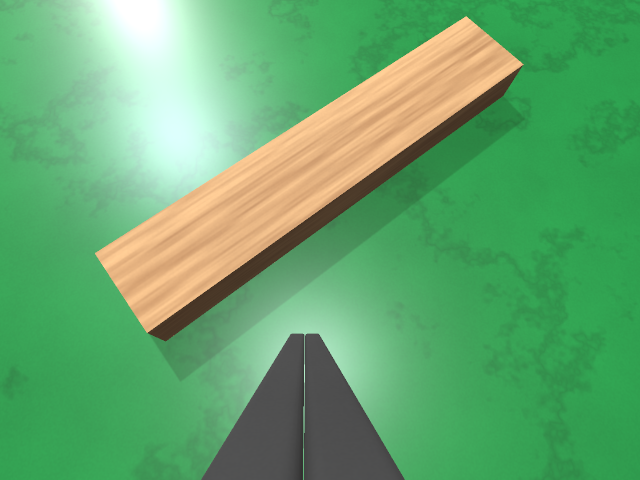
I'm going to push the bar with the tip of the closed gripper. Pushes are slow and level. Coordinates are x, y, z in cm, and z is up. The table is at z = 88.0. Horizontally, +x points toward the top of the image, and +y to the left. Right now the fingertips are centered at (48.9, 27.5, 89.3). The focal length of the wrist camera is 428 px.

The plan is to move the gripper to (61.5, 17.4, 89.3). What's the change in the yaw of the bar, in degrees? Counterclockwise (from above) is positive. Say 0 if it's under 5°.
0
